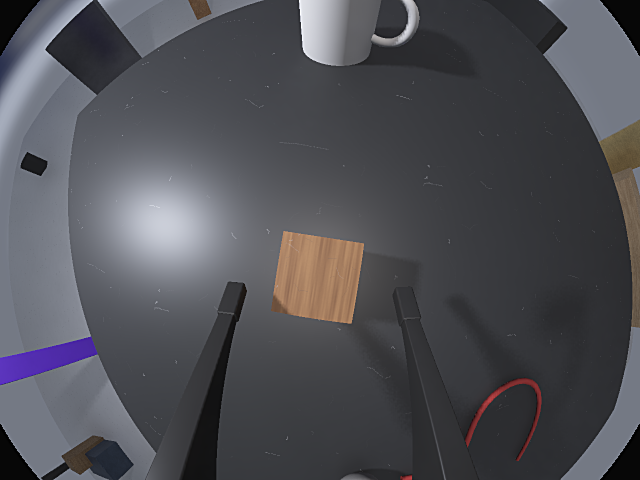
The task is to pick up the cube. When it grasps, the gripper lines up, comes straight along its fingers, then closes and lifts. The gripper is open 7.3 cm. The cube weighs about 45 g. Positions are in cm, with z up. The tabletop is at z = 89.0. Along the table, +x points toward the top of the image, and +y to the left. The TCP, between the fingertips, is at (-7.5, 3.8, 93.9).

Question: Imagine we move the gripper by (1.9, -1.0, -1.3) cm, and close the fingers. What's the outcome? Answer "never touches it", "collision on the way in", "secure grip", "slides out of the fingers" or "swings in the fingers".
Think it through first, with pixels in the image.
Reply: Open fingertips: (271, 250) and (402, 253)
Their height above the table: 3.6 cm
Way in: clear.
The fingers overlap it by 1.1 cm from their tips.
Width at the pads: 4.3 cm
Once gripped, the pads press on it about 10° from head-on.
Weight: about 45 g
Center of mass: (317, 276)
The pads can hold that.
Answer: secure grip

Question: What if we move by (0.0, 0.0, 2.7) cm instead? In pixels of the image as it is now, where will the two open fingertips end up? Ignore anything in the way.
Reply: (224, 293) and (414, 298)

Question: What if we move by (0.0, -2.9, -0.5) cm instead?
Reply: (305, 287) and (439, 287)
